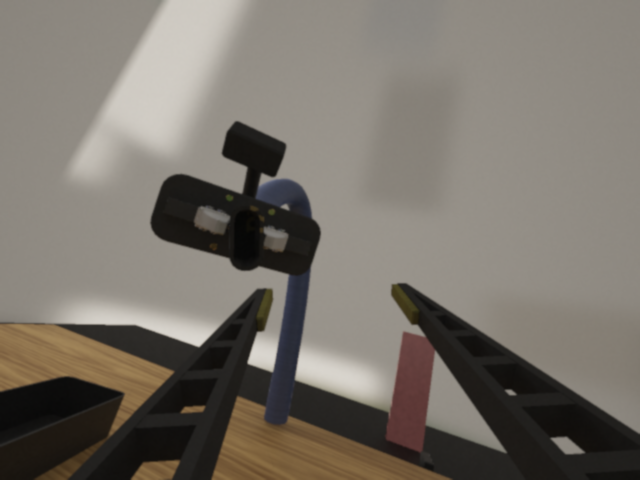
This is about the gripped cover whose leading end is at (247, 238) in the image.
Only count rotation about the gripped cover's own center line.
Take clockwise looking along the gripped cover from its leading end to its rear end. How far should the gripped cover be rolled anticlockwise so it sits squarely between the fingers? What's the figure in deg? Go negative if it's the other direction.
-16
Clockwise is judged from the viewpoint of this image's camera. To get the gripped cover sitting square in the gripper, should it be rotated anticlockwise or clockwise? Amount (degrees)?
16° clockwise
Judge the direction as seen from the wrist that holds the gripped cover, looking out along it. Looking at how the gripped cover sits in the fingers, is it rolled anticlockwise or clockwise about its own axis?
Clockwise
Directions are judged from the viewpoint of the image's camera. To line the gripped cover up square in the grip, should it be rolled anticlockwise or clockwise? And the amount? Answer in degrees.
16° clockwise
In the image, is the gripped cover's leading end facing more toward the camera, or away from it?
Toward
